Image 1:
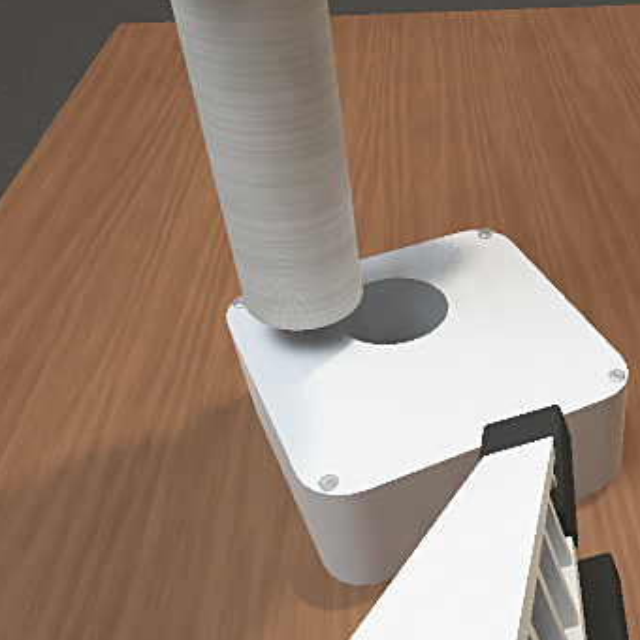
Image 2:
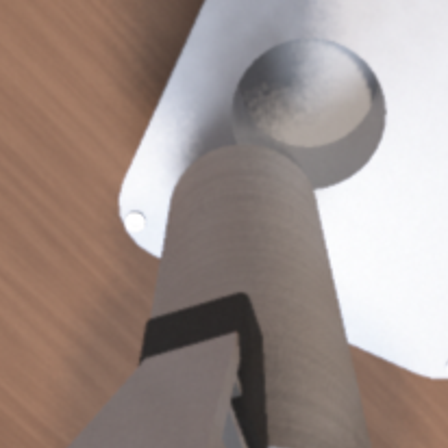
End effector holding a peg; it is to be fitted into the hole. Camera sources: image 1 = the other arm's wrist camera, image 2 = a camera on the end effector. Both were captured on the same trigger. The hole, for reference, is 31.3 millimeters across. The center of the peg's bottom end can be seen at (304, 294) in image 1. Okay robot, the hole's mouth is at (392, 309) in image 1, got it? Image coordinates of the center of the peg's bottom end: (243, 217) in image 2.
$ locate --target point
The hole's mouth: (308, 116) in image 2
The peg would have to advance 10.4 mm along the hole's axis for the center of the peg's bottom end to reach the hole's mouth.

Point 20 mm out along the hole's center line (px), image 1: (382, 247)
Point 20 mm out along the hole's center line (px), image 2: (309, 144)
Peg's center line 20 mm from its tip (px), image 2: (244, 253)
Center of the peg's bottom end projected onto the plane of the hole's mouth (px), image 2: (245, 200)
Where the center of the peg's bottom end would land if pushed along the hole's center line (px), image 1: (312, 325)
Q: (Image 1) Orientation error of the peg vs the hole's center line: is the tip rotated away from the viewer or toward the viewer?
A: Away
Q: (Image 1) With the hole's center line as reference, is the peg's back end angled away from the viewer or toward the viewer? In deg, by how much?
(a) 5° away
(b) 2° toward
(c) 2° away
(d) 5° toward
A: b
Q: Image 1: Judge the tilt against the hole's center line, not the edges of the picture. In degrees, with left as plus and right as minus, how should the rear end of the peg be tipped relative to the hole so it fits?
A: +3°
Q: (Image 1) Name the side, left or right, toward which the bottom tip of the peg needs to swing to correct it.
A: right
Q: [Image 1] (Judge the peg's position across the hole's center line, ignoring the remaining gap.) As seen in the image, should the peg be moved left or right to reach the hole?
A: Right
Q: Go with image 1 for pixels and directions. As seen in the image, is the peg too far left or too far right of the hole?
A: Too far left
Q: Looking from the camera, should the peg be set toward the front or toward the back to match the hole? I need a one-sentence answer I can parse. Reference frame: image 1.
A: It should be set toward the back.
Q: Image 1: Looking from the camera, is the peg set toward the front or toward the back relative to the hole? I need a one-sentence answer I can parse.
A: It is set toward the front.
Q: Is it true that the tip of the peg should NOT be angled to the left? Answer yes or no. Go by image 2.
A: yes
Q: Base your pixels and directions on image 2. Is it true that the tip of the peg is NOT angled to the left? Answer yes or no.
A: no
